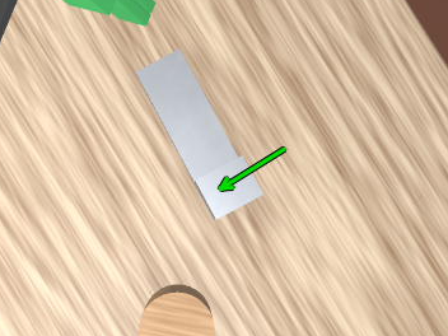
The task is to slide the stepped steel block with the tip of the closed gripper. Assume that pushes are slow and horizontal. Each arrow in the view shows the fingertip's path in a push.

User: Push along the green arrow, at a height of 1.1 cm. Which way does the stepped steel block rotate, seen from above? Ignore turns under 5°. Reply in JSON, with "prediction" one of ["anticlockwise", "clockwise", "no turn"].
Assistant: {"prediction": "clockwise"}

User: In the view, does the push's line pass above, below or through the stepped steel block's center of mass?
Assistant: Below it

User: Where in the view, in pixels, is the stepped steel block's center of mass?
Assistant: [207, 152]
